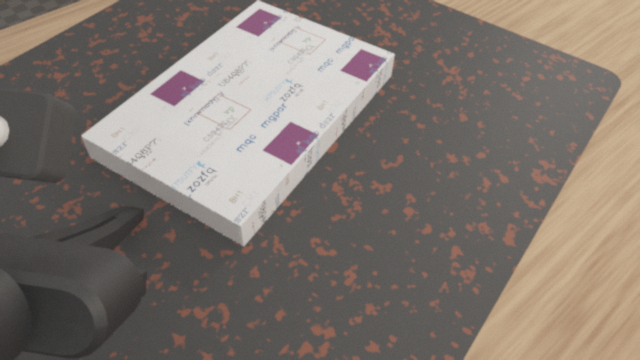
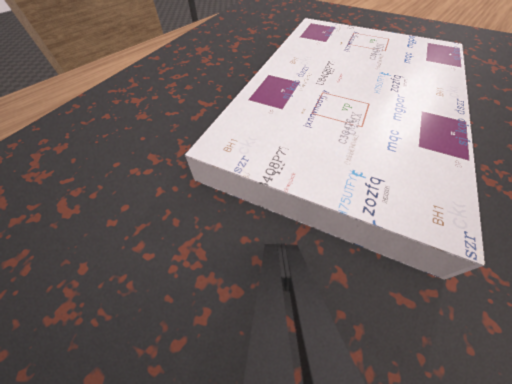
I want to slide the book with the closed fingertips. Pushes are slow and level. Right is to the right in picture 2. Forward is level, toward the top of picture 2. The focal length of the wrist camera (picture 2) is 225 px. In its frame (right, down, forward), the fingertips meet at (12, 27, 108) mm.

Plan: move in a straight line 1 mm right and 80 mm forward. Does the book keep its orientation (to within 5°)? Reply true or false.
false

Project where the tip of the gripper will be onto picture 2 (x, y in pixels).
(275, 135)

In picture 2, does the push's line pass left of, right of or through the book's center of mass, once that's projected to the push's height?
Left of it
